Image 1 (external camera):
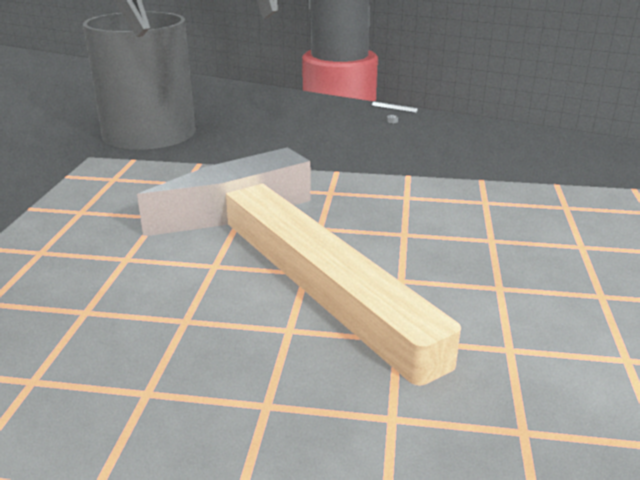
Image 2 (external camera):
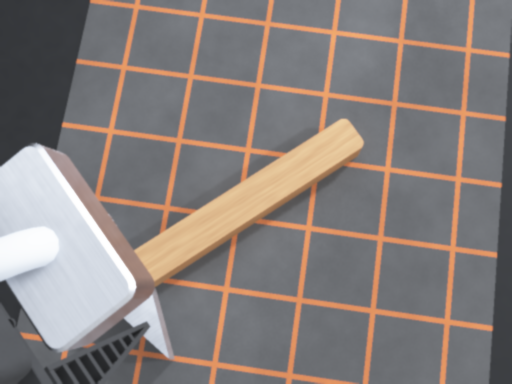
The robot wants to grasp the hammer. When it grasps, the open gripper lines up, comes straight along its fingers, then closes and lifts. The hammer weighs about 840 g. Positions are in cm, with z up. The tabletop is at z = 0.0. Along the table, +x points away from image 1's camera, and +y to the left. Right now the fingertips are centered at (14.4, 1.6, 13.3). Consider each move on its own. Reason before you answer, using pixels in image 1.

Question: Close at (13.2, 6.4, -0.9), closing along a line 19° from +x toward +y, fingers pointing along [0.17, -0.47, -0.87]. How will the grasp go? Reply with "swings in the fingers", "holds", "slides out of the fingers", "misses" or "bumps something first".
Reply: Open fingertips: (149, 209) and (164, 264)
Their height above the table: -0.9 cm
Way in: a finger hits the table at (143, 256).
Answer: bumps something first

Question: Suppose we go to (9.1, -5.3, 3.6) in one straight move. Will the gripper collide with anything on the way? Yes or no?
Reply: Path of the gripper's tip: (210, 23) to (322, 203)
Height above the table: 13.3 cm to 3.6 cm
Nothing is in the way.
Answer: No
